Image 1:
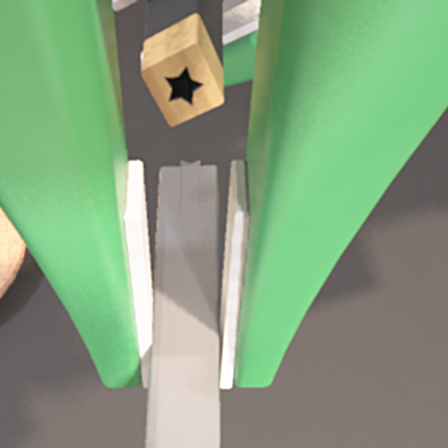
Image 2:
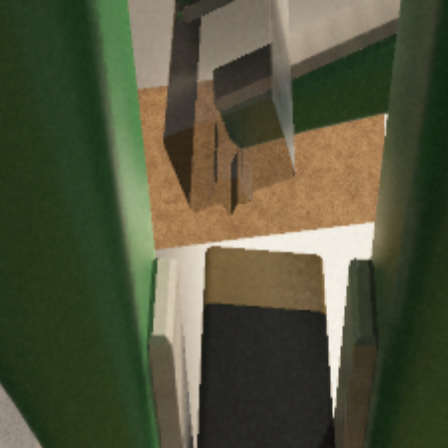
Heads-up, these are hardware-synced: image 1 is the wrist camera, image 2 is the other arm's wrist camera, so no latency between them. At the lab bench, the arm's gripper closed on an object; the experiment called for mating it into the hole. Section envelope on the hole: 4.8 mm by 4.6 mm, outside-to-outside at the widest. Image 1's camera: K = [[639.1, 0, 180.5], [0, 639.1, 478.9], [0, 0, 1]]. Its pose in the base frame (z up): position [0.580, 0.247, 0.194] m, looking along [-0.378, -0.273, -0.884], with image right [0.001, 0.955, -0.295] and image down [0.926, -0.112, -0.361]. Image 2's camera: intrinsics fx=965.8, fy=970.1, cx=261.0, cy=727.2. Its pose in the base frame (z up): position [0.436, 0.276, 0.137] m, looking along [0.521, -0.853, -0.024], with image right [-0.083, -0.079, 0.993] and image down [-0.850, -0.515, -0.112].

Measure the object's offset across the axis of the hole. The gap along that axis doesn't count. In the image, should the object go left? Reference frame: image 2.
No
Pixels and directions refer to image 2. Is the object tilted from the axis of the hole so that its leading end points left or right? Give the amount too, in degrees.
0.0°
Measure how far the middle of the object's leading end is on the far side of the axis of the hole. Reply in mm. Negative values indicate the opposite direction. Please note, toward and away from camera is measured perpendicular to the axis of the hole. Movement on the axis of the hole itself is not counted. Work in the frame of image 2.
-0.3
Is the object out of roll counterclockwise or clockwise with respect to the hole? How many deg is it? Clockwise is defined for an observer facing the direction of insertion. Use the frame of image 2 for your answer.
clockwise, 24.1°
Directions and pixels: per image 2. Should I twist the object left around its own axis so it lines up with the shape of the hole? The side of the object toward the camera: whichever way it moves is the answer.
no
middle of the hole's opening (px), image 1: (183, 87)
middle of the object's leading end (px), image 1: (191, 171)
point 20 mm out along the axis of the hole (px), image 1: (179, 193)
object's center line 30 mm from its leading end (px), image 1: (186, 367)
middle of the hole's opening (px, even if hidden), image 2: (260, 301)
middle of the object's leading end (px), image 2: (229, 194)
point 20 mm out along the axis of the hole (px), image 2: (258, 154)
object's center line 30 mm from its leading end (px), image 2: (232, 19)
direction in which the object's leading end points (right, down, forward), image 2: [0.01, 0.86, -0.52]
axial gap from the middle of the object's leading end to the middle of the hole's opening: 13.4 mm
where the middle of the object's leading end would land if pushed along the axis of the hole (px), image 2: (227, 297)
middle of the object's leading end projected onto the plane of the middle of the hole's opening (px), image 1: (192, 103)
